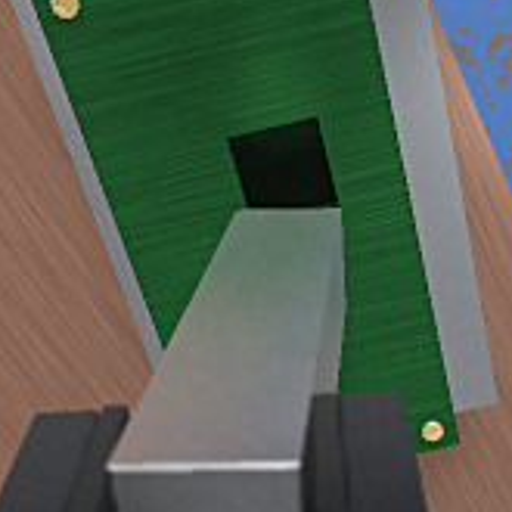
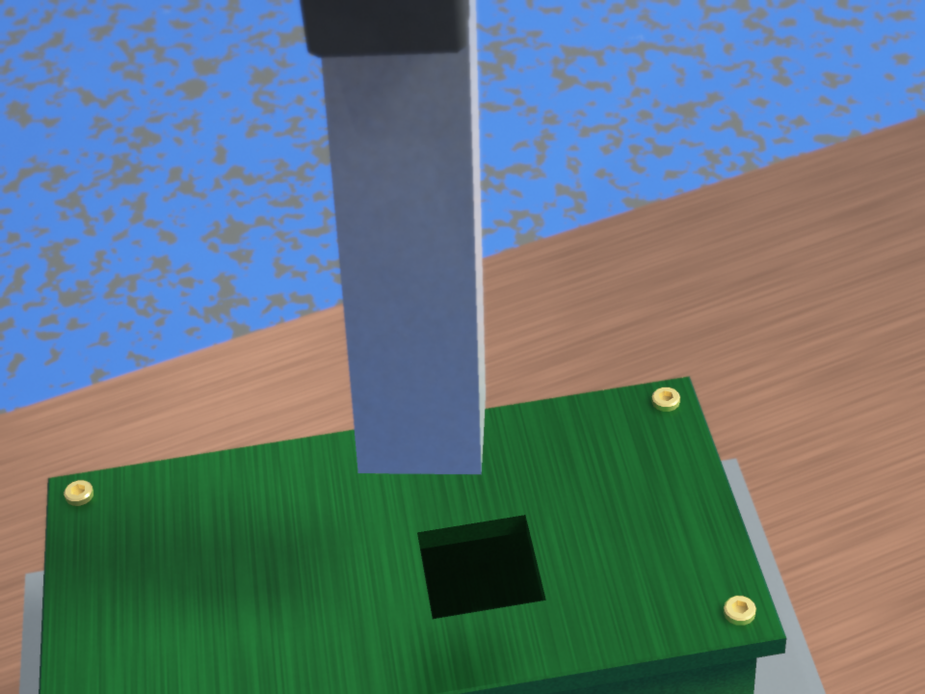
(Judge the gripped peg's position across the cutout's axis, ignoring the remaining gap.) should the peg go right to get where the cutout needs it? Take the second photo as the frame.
yes

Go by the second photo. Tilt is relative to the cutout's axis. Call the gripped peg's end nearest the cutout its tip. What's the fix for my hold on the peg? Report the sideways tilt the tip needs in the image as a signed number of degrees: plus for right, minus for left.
3°

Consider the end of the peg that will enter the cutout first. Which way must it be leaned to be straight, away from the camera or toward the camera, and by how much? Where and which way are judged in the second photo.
Away from the camera, 5°

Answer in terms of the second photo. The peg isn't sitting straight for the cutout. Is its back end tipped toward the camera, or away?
Away

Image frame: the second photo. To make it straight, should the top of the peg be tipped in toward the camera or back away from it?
It should be tipped 5 degrees in toward the camera.

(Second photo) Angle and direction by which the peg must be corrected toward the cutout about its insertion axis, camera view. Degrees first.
11° counterclockwise

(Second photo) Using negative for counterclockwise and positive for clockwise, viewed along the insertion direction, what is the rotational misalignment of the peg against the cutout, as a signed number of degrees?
+11°
